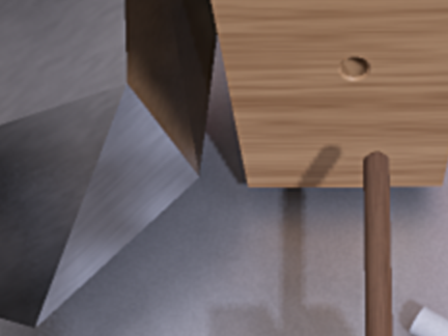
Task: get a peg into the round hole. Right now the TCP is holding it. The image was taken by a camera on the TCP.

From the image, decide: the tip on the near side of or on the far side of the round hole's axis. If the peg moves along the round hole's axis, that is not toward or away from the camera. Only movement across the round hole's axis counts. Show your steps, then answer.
Tip at [376, 157], round hole at [354, 69]
Gap along the axis ≈ 13.4 mm
Pushed straight in, it lands at [375, 90]
Its miss has a component of 22.4 px to the far side
Scale that way ≈ 4.02 px/mm
Offset = 22.4 / 4.02 = 5.6 mm
Final answer: far side
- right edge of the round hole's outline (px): [368, 68]
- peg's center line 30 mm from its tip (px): [378, 317]
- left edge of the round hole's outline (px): [340, 69]
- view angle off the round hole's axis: 50 deg
